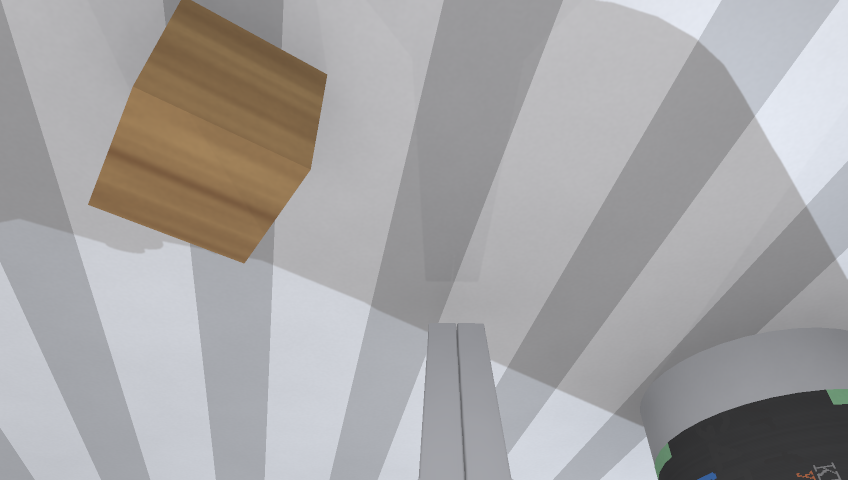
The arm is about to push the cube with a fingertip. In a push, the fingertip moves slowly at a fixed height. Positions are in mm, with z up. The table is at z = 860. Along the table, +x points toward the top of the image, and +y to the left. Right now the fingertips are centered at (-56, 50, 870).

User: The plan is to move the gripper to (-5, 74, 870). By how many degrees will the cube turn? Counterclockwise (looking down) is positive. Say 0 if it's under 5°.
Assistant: 32

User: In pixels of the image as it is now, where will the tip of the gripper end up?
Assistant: (290, 138)

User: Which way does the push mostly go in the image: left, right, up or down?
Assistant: up

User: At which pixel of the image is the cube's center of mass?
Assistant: (215, 135)

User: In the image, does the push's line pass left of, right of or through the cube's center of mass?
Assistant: Right of it

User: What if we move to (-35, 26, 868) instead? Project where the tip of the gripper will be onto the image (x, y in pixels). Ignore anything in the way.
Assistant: (596, 266)
